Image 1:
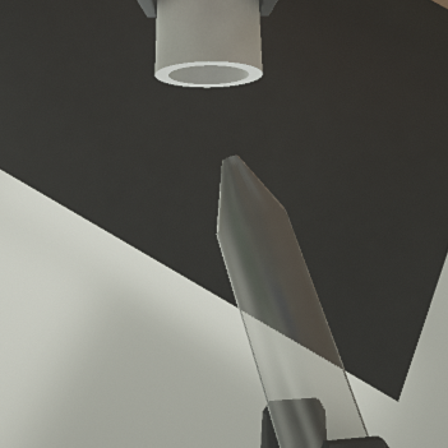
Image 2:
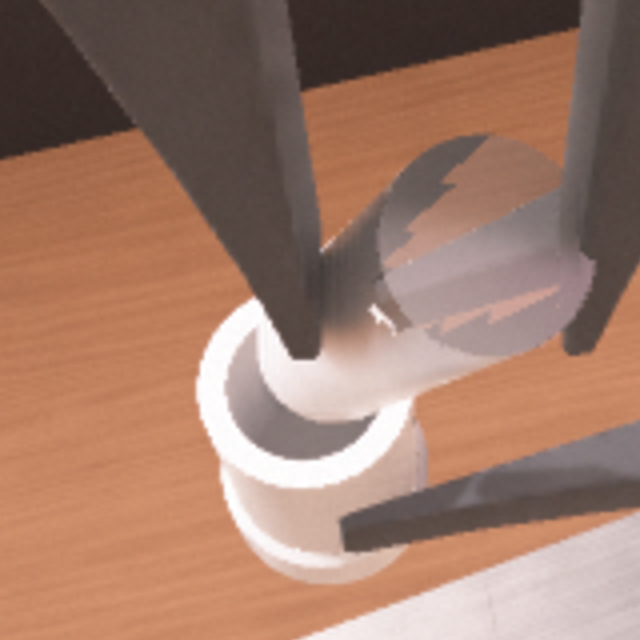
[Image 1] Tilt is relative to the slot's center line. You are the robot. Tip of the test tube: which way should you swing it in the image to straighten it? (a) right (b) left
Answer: a
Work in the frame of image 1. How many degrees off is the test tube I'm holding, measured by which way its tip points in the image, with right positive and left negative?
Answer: -17.1°
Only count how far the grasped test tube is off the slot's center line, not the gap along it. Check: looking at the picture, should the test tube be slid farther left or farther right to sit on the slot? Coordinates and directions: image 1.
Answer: Farther left
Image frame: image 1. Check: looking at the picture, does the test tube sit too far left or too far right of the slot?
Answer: Too far right
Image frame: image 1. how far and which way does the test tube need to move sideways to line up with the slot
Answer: 5 mm left
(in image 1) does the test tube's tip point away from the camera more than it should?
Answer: yes
